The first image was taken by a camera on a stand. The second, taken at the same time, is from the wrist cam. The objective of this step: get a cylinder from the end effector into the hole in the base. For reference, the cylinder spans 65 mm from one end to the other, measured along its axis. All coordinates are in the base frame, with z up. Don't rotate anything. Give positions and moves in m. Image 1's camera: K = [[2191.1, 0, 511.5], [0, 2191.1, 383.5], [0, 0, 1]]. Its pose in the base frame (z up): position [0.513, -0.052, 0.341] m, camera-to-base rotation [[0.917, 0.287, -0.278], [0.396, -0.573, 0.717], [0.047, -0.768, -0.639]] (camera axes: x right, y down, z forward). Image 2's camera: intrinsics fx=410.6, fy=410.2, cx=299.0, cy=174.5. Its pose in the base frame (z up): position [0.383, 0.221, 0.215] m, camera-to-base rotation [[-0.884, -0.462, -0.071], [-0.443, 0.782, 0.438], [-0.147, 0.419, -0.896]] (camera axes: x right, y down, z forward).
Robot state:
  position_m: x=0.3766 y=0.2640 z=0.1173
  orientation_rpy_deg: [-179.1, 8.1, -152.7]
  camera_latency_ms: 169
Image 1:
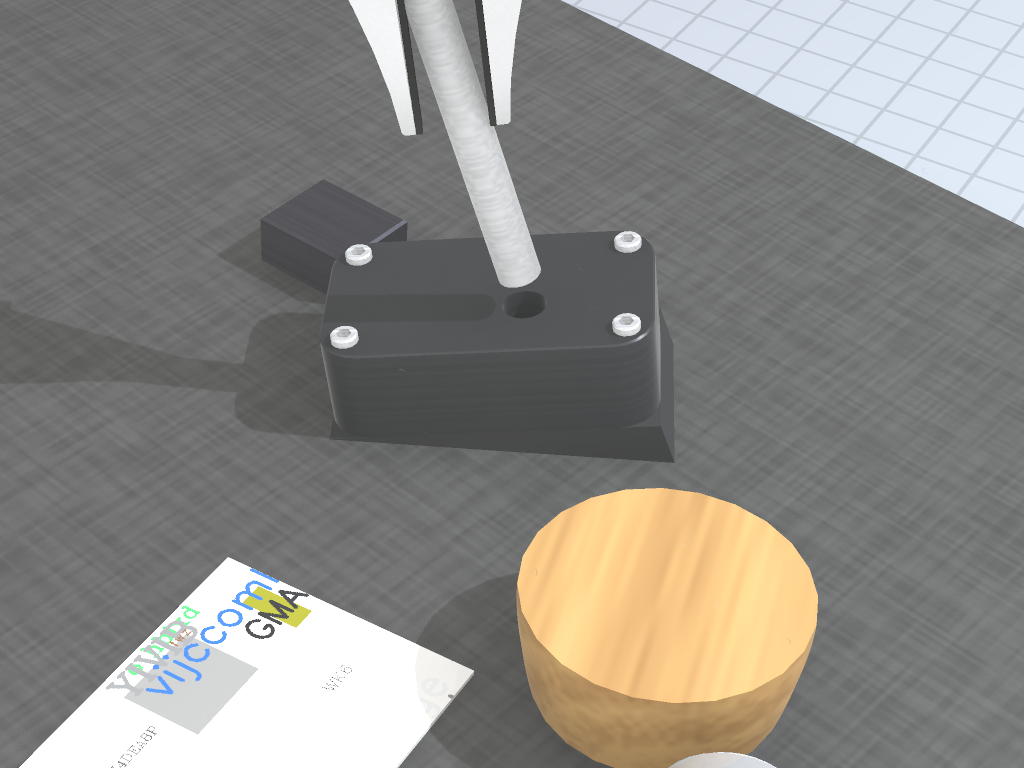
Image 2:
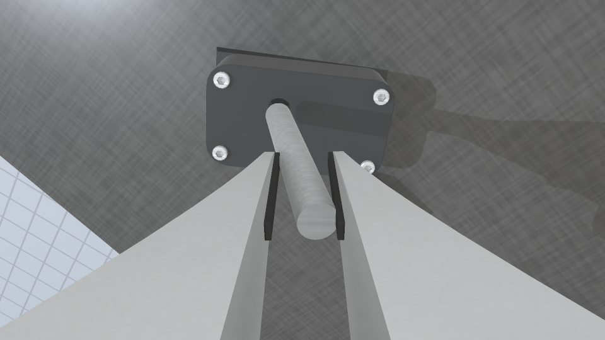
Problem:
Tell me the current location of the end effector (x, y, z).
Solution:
x=0.3766 y=0.2640 z=0.1173

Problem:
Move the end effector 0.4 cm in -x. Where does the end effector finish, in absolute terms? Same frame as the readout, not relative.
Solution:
x=0.3726 y=0.2640 z=0.1173

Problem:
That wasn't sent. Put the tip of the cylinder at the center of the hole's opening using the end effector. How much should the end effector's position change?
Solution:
x=0.0010 y=0.0011 z=-0.0080

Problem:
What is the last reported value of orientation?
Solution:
[-179.1, 8.1, -152.7]
